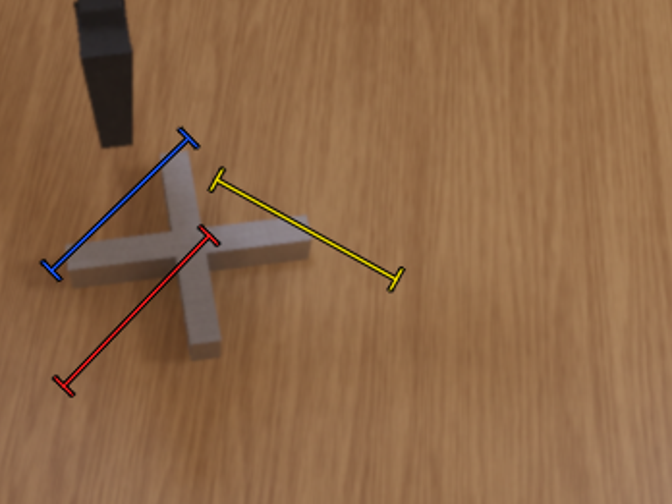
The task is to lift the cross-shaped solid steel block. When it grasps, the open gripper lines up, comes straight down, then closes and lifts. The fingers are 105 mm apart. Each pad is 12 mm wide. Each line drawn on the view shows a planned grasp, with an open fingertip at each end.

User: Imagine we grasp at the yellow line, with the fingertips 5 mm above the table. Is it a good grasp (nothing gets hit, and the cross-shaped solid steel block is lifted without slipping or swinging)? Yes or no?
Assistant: No
